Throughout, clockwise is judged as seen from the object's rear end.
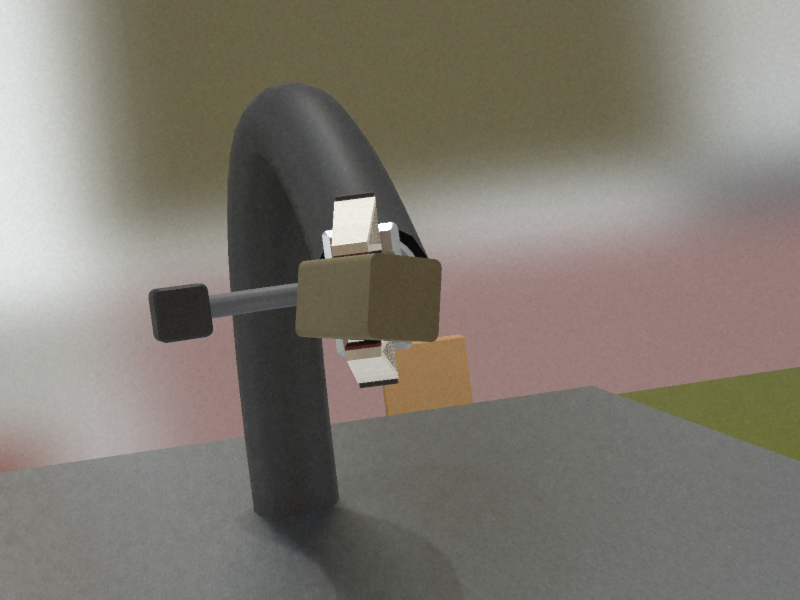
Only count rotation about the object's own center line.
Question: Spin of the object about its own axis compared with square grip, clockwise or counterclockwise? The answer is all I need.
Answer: counterclockwise

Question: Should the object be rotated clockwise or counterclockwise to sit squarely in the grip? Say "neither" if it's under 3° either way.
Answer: clockwise
